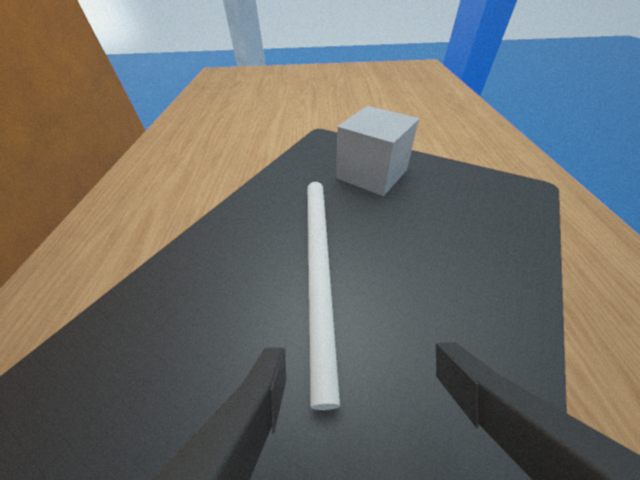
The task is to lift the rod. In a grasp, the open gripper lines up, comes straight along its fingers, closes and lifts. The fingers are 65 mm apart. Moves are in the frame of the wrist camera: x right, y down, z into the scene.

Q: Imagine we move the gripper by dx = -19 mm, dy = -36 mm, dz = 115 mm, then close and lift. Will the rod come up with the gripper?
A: Yes

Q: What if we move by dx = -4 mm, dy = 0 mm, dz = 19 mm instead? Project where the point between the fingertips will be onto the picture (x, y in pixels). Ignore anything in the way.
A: [346, 344]

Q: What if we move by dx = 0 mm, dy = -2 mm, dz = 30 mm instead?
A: [352, 333]

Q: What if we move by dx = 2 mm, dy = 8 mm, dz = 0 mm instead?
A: [365, 380]

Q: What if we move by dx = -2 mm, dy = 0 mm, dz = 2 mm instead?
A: [355, 359]

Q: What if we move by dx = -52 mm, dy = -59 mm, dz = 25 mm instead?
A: [255, 228]

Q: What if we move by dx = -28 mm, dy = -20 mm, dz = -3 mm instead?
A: [294, 317]

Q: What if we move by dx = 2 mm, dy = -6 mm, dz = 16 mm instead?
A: [358, 335]
